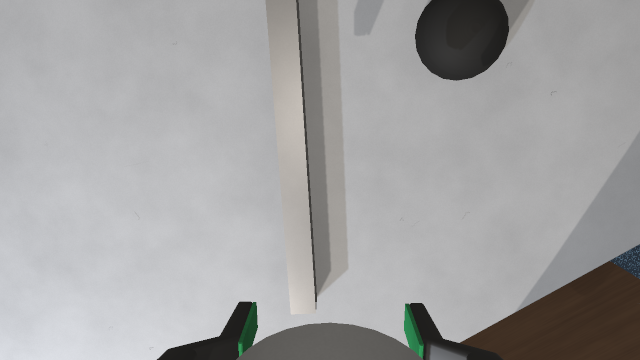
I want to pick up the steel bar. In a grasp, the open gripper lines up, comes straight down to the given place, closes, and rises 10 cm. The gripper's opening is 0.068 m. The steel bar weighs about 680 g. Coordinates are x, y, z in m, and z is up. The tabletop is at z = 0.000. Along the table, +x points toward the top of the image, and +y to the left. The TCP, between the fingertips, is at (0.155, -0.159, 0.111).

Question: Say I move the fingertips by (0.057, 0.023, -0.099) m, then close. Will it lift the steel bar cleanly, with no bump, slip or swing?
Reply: Yes.

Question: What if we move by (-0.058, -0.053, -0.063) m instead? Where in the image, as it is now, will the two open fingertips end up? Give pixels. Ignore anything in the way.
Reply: (358, 338) and (462, 339)

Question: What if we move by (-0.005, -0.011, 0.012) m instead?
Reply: (278, 341) and (435, 343)

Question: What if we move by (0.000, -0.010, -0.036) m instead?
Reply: (287, 277) and (410, 278)

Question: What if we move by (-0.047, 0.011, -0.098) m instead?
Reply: (270, 294) and (361, 295)

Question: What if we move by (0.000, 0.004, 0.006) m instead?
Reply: (245, 322) and (397, 324)

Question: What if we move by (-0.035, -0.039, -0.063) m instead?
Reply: (338, 307) and (444, 308)

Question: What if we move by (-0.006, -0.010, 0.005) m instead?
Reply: (277, 332) and (427, 333)
